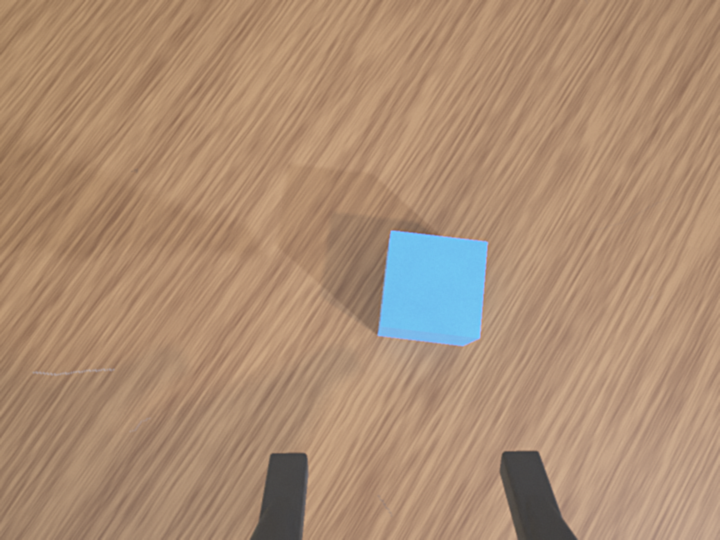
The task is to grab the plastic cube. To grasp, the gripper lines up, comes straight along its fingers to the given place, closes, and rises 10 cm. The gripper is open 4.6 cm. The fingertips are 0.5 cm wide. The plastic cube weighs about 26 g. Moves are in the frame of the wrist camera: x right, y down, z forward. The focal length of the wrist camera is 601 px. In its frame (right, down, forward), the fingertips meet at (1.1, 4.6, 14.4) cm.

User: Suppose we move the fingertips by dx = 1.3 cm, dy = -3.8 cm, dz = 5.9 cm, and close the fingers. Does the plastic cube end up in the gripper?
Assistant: Yes.

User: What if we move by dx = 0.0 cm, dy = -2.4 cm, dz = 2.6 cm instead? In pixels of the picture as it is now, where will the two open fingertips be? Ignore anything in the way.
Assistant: (316, 347) and (478, 346)

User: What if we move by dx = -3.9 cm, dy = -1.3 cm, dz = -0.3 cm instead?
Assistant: (140, 409) and (335, 407)
